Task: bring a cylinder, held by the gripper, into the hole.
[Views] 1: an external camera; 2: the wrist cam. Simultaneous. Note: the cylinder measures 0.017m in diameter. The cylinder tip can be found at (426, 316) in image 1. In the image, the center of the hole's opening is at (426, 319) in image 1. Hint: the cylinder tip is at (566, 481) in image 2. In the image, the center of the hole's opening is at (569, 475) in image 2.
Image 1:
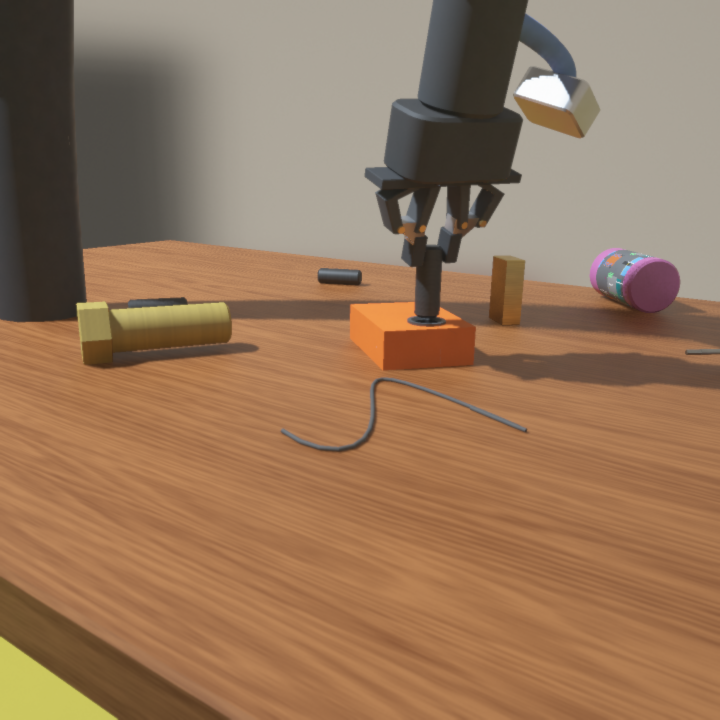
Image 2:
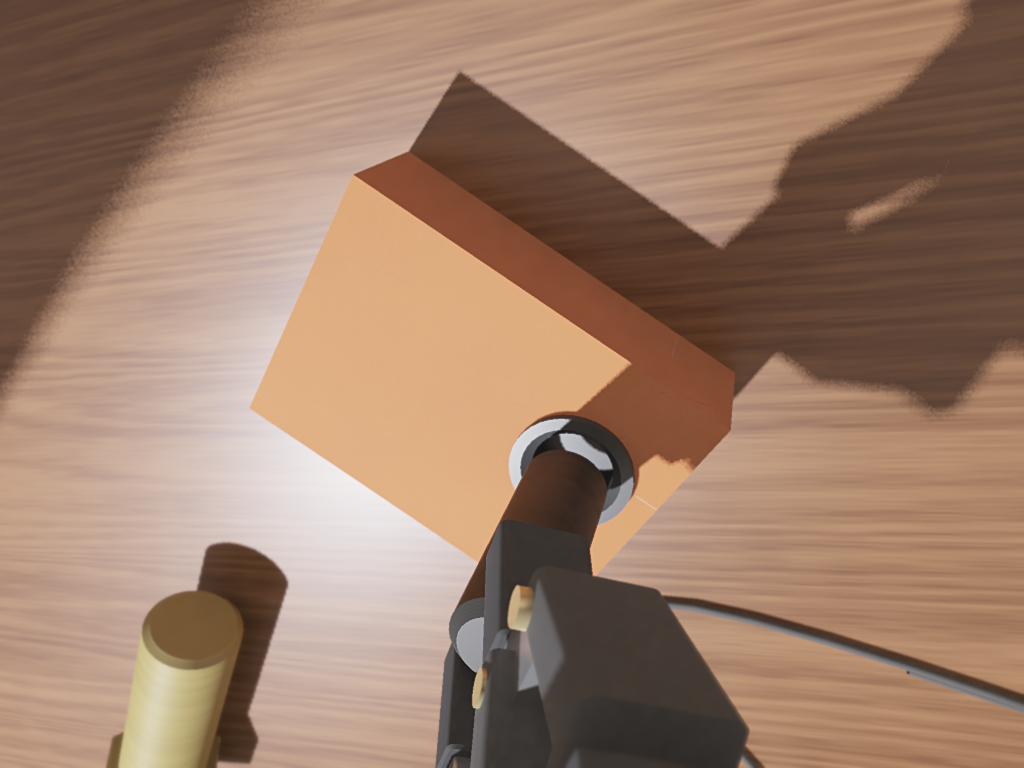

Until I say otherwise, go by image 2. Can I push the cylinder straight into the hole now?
Yes. It's lined up and straight, so guide it straight in.
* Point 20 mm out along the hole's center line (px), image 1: (427, 290)
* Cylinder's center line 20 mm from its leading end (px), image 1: (428, 286)
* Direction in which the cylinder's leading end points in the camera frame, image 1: [-0.02, 0.96, 0.28]
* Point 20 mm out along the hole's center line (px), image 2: (546, 533)
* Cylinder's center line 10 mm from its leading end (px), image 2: (555, 509)
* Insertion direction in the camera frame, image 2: [0.28, -0.43, 0.86]
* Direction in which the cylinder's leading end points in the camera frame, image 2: [0.28, -0.43, 0.86]
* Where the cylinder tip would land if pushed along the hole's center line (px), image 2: (569, 475)
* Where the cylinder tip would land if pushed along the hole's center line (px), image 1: (426, 319)
